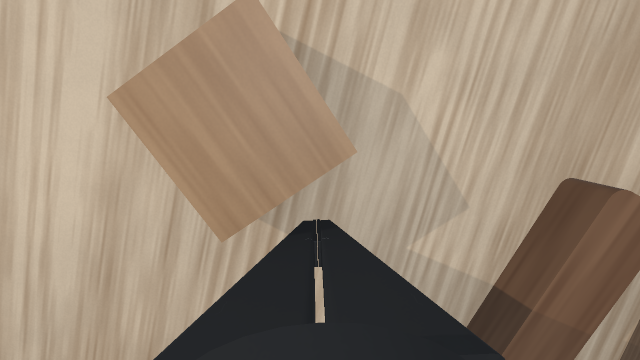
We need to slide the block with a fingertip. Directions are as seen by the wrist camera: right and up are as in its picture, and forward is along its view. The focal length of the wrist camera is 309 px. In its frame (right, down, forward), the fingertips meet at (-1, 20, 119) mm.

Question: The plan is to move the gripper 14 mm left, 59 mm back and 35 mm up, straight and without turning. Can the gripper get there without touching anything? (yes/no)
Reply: no
